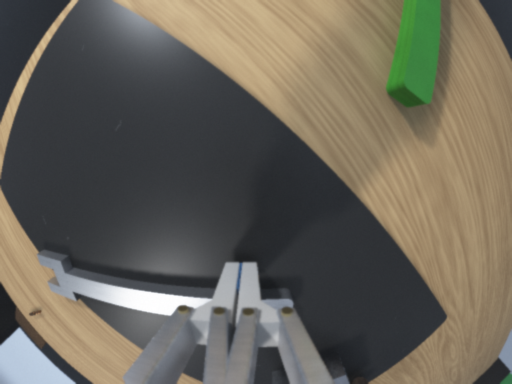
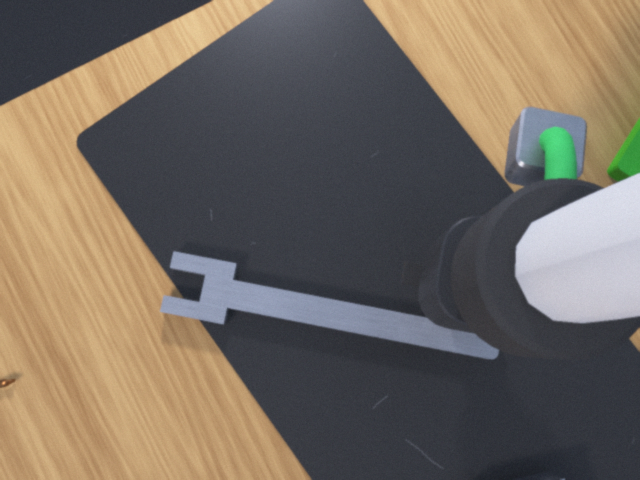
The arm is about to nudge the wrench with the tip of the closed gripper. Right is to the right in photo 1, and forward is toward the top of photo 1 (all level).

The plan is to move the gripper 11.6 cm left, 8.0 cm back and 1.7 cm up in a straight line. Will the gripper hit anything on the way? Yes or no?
Yes
